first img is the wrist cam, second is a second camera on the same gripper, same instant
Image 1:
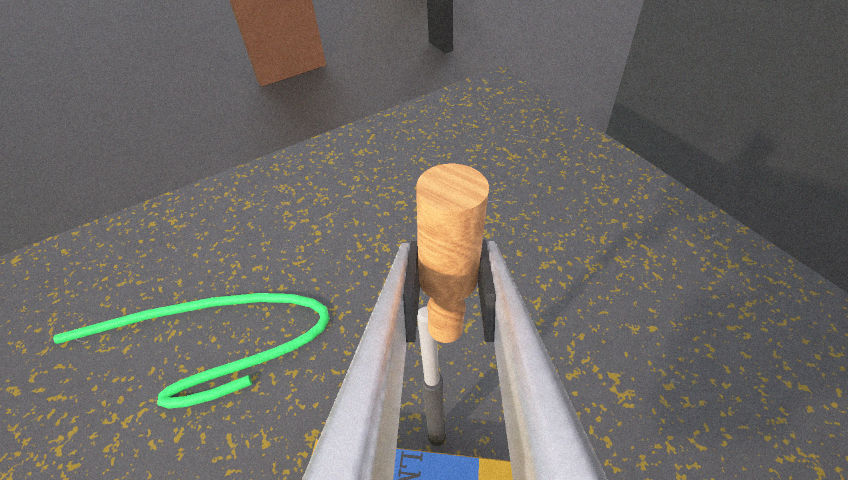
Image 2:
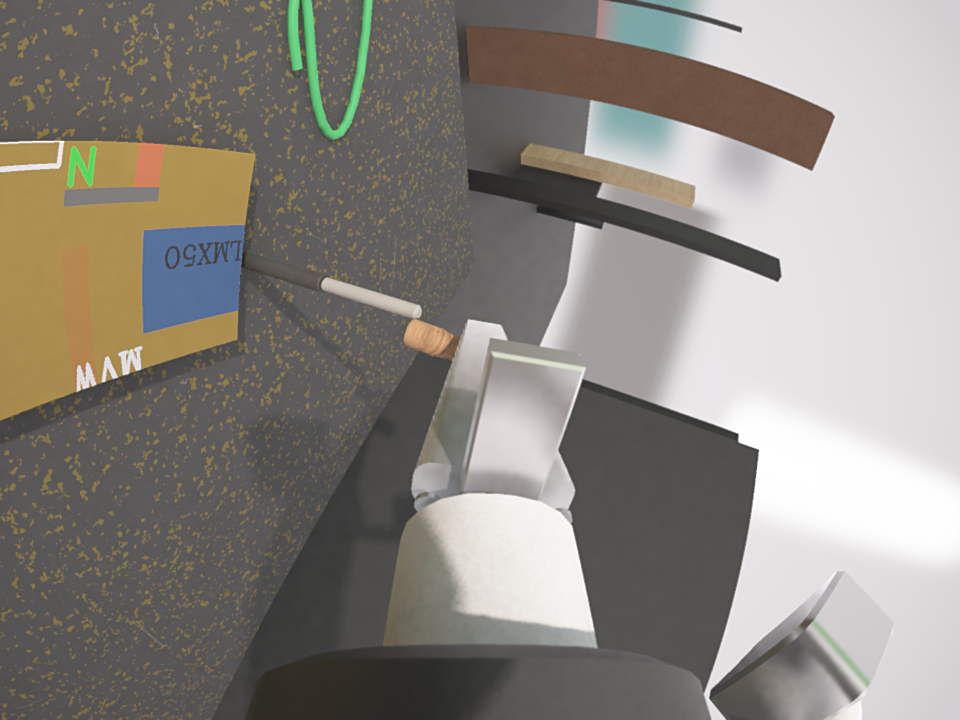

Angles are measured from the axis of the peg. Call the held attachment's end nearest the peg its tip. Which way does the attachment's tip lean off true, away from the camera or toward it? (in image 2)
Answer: Toward

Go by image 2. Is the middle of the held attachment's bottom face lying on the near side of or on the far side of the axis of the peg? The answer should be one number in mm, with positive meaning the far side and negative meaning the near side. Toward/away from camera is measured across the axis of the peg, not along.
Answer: -3.2

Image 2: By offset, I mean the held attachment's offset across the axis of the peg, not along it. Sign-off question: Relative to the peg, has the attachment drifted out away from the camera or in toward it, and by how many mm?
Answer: In toward the camera, 3.2 mm
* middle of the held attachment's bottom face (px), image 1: (445, 328)
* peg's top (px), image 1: (426, 312)
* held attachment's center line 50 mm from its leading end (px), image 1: (450, 224)
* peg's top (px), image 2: (419, 313)
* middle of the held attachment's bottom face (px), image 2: (410, 332)
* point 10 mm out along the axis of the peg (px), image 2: (439, 319)
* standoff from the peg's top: 0.4 mm
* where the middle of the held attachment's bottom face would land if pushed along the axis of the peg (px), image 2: (409, 331)
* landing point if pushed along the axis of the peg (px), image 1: (445, 328)

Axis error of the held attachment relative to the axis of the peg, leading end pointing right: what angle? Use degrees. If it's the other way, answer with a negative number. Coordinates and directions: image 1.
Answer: -3

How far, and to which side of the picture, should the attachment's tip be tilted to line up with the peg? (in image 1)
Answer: 3° to the right

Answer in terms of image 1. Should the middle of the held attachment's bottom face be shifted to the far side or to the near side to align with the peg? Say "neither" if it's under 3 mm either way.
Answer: far side

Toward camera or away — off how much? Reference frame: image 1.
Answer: 6.9 mm toward the camera.
